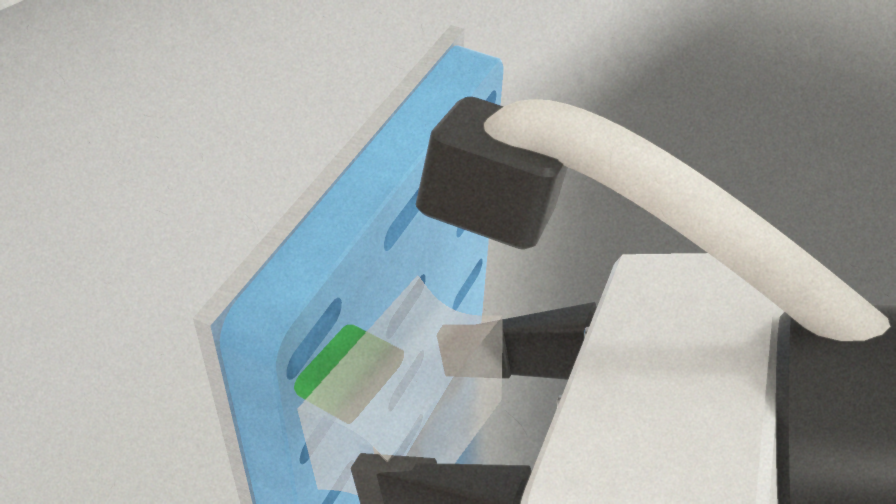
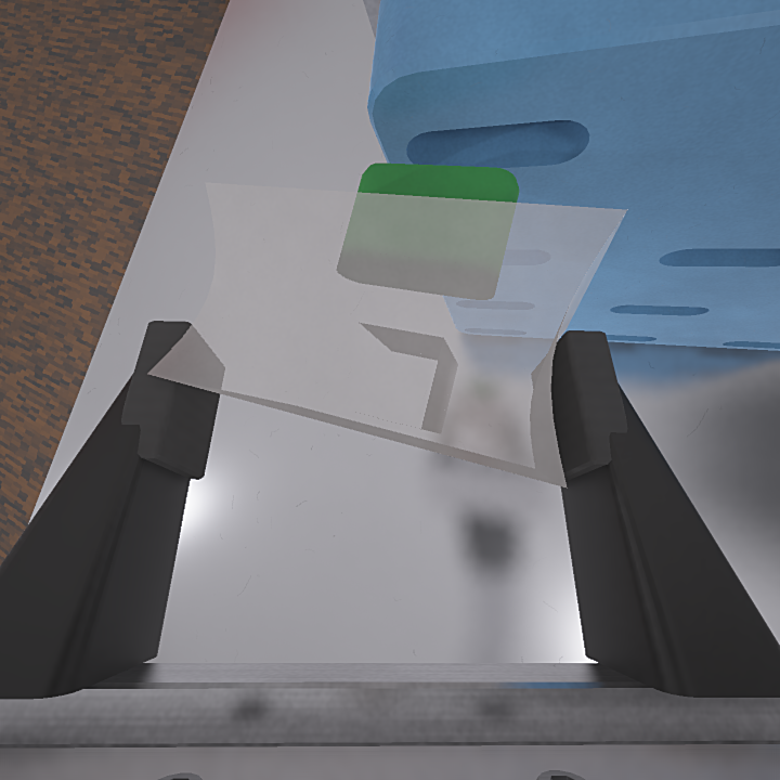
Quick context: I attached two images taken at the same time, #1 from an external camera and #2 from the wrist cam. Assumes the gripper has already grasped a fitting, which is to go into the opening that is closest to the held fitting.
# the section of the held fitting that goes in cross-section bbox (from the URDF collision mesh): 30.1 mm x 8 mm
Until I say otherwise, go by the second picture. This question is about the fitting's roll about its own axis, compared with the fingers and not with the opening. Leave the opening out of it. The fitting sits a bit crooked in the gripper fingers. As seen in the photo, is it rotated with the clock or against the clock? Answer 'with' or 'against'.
against

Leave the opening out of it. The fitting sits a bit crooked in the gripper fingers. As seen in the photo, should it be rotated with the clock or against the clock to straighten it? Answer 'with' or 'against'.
with

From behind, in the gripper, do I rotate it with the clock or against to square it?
with

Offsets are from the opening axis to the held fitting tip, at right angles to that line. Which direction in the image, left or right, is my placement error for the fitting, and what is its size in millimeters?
Left, 10 mm

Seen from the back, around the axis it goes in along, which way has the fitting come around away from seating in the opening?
Counterclockwise

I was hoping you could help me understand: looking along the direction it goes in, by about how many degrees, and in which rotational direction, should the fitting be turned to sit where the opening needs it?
2° clockwise

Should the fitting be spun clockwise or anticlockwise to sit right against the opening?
clockwise

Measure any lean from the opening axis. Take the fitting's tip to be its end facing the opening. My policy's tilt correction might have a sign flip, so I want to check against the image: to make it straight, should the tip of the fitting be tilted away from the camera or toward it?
The tip should be tilted toward the camera.

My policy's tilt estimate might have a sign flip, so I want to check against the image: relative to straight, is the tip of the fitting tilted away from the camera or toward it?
The tip is tilted away from the camera.

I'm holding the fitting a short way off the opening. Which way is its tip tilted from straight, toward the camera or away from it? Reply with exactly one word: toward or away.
away

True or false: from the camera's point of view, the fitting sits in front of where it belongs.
True

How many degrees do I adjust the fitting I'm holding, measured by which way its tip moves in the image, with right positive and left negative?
-8°

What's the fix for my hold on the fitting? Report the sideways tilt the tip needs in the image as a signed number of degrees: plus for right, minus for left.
-8°

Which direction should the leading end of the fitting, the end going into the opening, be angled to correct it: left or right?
left
